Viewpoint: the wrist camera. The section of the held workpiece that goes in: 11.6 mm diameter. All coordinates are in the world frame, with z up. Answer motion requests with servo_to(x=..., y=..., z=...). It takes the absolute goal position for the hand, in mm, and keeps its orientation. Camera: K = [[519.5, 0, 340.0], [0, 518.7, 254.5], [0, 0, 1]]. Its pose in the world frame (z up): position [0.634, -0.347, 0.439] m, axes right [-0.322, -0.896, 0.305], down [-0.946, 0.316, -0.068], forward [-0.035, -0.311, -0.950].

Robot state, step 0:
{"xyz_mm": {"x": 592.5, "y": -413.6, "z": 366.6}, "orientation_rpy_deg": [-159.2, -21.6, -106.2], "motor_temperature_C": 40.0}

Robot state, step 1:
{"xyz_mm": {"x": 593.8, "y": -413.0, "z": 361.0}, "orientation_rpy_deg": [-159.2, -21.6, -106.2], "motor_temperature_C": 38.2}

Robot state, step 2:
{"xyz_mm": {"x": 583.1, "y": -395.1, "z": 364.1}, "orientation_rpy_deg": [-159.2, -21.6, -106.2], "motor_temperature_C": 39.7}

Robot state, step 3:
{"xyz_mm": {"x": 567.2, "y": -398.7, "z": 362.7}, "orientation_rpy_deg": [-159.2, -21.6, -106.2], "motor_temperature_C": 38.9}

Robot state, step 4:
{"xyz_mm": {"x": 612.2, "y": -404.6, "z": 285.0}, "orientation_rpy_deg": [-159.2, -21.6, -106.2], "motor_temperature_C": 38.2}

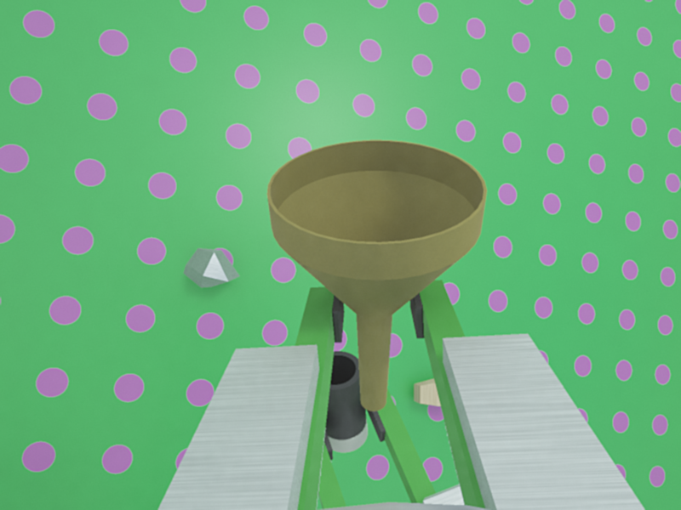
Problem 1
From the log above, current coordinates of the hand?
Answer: {"x": 612.2, "y": -404.6, "z": 285.0}

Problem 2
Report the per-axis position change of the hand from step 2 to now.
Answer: {"x": 29.1, "y": -9.5, "z": -79.1}

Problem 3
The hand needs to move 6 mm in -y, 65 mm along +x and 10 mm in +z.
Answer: servo_to(x=677.2, y=-410.6, z=295.0)
